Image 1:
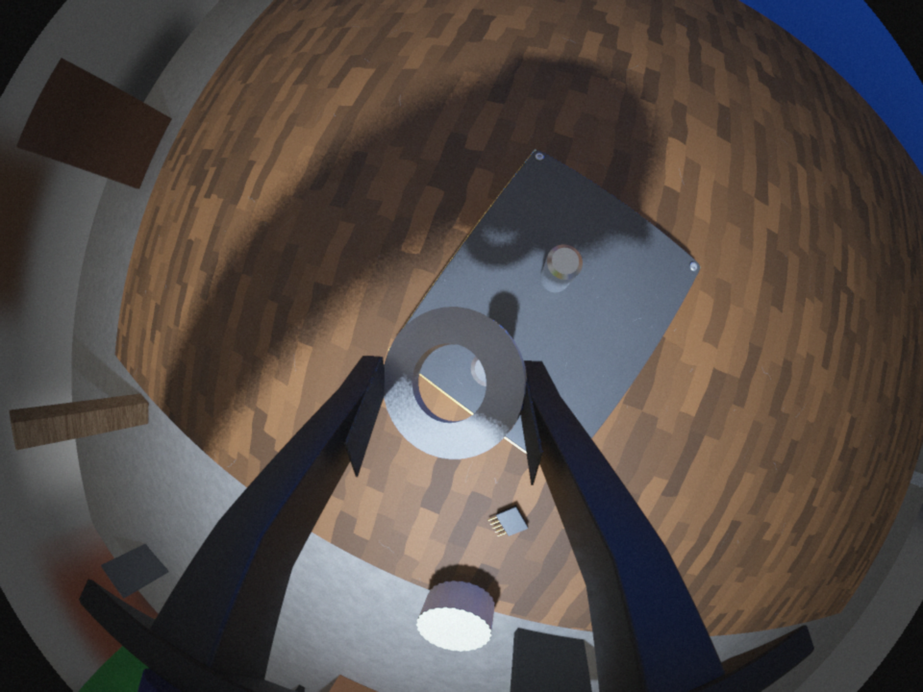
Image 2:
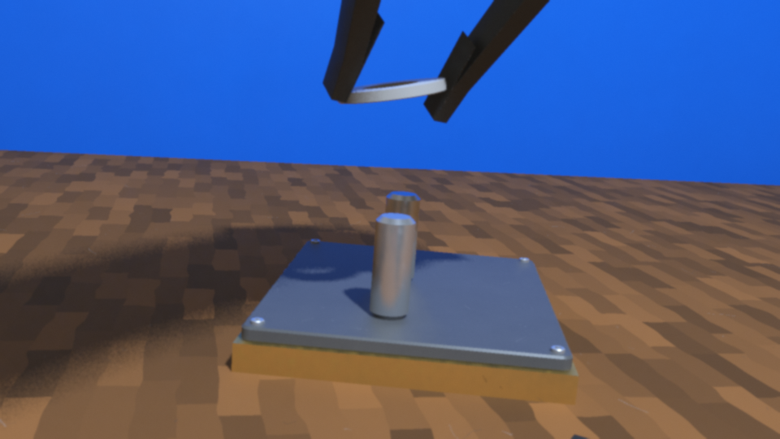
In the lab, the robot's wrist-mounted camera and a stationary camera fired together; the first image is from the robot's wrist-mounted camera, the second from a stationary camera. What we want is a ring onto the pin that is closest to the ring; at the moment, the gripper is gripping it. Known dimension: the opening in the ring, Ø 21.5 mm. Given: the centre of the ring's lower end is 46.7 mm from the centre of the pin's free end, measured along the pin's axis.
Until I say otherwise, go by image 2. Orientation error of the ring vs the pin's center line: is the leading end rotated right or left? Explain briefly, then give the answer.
Leading end at (391, 96)
10 mm back along its center line: (388, 69)
If it were straight, that would be at (393, 69)
The difference has a component of 5.2 px left
At about 2.66 px/mm, that's 5.2 / 2.66 = 2.0 mm
Its back end leans asin(2.0 / 10) = 12° that way, so its leading end points right
Answer: Right
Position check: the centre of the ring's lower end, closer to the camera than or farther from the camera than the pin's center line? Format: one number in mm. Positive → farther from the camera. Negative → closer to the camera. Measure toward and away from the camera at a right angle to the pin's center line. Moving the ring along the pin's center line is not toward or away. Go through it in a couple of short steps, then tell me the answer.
Leading end at (391, 96), pin at (396, 216)
Gap along the axis ≈ 46.7 mm
Pushed straight on, it lands at (382, 216)
Its miss has a component of 1.7 px closer to the camera
Scale that way ≈ 0.49 px/mm
Offset = 1.7 / 0.49 = 3.5 mm
Answer: -3.5
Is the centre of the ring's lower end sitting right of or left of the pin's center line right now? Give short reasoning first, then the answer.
Leading end at (391, 96), pin at (396, 216)
Gap along the axis ≈ 46.7 mm
Pushed straight on, it lands at (382, 216)
Its miss has a component of 13.2 px left
Scale that way ≈ 2.55 px/mm
Offset = 13.2 / 2.55 = 5.2 mm
Answer: Left
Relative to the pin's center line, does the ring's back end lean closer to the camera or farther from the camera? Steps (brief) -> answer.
If it were straight, the ring would be seen about 87° from end-on
It's seen about 86° from end-on
Its back end leans 87 - 86 = 1° closer to the camera, so its leading end points farther from the camera
Answer: Closer
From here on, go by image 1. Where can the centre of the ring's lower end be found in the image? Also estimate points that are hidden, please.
(452, 382)
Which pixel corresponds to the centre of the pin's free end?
(488, 368)
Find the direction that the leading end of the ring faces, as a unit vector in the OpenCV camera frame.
[0.33, 0.08, 0.94]
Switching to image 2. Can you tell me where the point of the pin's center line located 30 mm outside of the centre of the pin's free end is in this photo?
(402, 140)
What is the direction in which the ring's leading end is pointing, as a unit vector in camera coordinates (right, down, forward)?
[0.12, 0.97, 0.22]
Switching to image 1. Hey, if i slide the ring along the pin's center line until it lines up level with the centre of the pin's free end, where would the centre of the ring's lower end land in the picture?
(474, 368)
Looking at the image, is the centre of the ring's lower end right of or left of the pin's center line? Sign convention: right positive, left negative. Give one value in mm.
-6.2
